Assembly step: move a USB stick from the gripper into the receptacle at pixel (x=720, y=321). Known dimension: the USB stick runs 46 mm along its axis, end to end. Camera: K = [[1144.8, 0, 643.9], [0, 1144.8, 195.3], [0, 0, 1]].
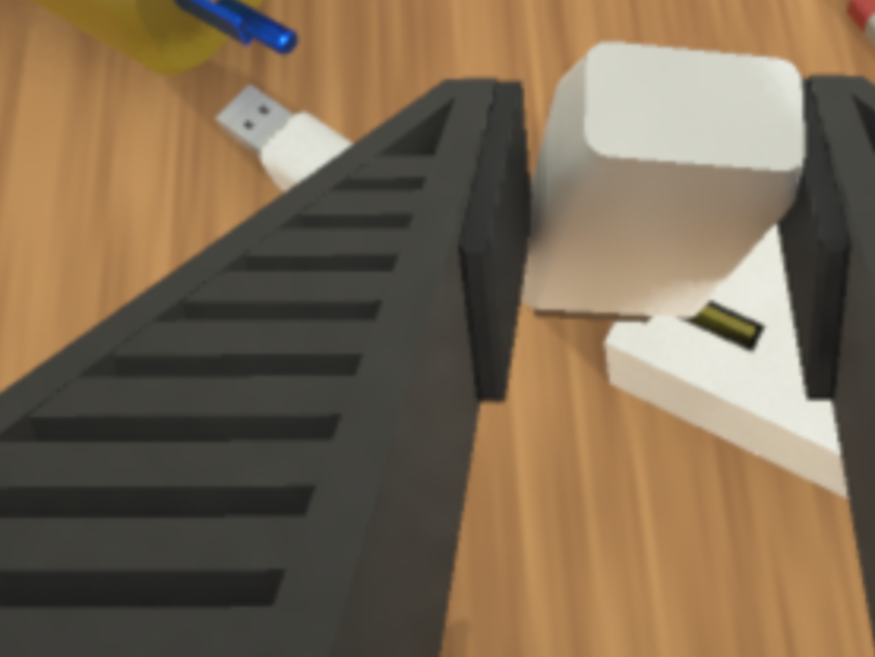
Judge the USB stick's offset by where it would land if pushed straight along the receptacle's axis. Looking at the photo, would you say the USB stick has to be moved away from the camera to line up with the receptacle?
Yes

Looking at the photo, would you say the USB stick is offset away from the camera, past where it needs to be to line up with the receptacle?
No

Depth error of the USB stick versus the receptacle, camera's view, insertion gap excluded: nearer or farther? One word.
nearer

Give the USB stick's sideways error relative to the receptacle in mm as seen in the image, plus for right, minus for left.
-15.3 mm

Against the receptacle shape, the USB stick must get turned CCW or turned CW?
CW

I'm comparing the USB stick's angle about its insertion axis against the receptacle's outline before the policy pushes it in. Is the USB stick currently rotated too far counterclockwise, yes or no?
Yes.

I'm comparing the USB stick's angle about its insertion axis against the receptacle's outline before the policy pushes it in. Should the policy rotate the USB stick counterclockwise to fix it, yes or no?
No.

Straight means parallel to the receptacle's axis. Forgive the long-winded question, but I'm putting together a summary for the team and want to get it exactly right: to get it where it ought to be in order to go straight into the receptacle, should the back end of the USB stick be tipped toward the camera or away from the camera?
Away

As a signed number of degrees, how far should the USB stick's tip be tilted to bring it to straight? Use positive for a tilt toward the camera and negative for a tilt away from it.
+5°

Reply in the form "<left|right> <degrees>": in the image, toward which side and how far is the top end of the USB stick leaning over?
right 12

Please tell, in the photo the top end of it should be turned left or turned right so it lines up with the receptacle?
left
